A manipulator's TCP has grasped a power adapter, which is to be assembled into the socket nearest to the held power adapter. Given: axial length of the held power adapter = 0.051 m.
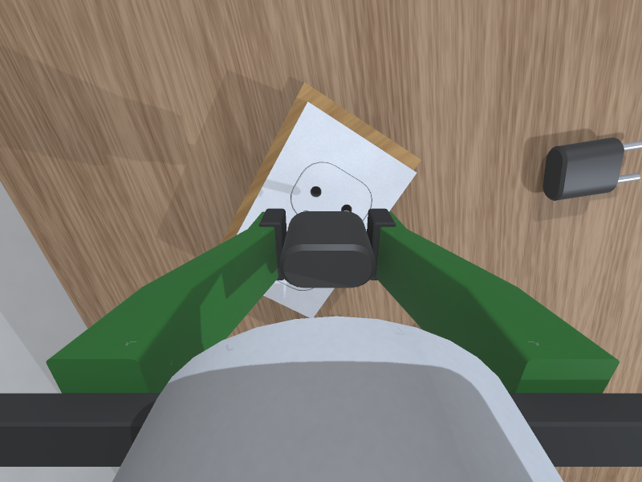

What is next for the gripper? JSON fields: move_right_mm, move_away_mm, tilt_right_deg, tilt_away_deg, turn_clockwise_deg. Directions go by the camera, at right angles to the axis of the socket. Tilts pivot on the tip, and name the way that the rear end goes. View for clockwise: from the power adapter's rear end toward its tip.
{"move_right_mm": 3.3, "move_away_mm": -1.2, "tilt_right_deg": 1, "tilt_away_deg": -2, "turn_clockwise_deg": 31}
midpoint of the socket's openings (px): (331, 200)
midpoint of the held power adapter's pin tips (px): (326, 214)
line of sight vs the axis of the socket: 16°
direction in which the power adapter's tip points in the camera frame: [0.00, -0.43, 0.90]
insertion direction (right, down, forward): [-0.01, -0.39, 0.92]
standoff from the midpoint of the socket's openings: 17 mm
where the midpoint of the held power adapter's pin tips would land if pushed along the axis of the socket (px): (325, 203)
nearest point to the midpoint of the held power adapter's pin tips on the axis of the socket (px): (332, 210)
